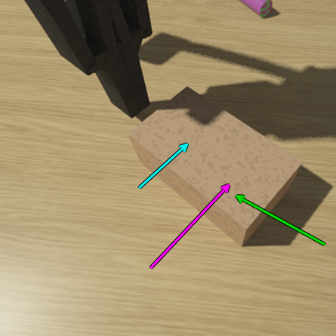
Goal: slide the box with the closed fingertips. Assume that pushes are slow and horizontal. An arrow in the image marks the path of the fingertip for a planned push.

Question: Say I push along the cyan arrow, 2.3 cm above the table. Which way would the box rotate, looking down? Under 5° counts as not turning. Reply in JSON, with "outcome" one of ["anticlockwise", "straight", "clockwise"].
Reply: {"outcome": "clockwise"}
